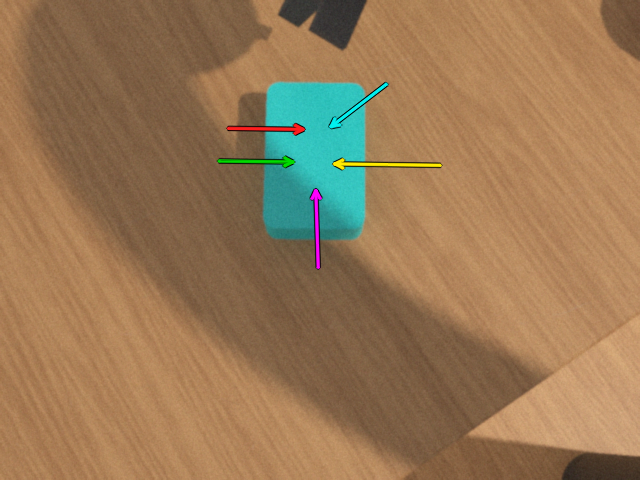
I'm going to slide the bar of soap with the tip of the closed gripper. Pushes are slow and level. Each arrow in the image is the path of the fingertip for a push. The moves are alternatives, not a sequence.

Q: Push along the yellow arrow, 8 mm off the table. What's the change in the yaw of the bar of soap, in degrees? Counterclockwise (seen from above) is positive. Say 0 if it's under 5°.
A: 0

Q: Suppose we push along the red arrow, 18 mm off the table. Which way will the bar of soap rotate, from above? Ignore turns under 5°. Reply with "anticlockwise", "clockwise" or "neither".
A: clockwise
